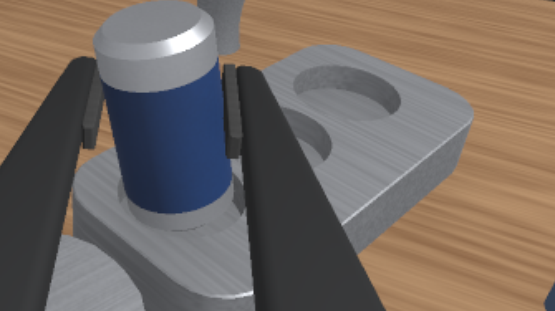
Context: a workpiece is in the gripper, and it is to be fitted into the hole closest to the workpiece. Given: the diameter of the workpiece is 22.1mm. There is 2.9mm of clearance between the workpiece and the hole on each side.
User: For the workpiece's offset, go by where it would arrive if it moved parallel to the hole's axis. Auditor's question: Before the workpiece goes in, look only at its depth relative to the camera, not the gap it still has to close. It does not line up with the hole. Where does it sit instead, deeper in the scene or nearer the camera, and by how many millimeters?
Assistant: Nearer the camera, 5 mm
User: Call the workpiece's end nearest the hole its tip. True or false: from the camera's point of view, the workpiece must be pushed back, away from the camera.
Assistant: True
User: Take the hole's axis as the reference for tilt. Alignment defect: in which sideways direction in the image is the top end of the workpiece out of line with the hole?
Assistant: Left
